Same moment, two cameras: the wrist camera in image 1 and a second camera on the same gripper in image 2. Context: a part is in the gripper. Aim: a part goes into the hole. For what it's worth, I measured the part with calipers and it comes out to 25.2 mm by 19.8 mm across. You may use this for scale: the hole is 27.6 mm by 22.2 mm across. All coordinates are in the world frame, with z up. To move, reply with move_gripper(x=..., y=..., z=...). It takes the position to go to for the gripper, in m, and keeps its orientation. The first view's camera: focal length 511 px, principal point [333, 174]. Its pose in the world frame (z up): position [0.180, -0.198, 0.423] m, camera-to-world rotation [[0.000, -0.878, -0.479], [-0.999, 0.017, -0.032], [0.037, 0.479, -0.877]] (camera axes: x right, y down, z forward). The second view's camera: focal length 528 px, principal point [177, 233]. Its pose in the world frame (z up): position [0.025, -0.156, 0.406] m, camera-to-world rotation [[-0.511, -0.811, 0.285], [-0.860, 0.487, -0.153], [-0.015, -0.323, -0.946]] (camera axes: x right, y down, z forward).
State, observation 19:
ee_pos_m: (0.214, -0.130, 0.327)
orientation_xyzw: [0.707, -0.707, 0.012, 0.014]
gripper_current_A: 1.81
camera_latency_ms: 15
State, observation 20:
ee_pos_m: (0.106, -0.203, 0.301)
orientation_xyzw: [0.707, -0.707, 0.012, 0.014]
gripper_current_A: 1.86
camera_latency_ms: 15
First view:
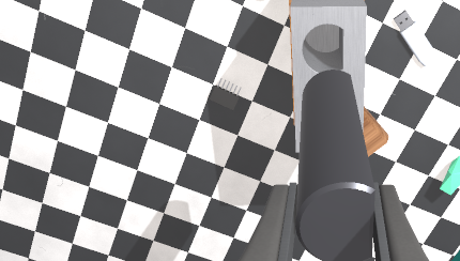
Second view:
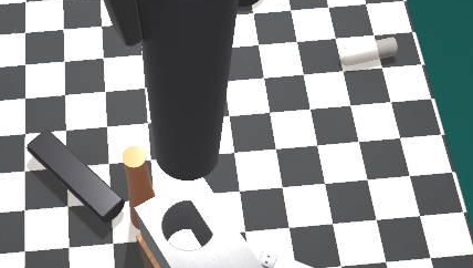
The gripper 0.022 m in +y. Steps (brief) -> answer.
Now at (0.106, -0.203, 0.301)
Move by (0.000, 0.022, 0.000)
x: 0.106 + 0.000 = 0.106
y: -0.203 + 0.022 = -0.181
z: 0.301 + 0.000 = 0.301
So: move_gripper(x=0.106, y=-0.181, z=0.301)
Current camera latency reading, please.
15 ms
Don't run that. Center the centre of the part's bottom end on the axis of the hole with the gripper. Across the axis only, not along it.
move_gripper(x=0.105, y=-0.203, z=0.301)
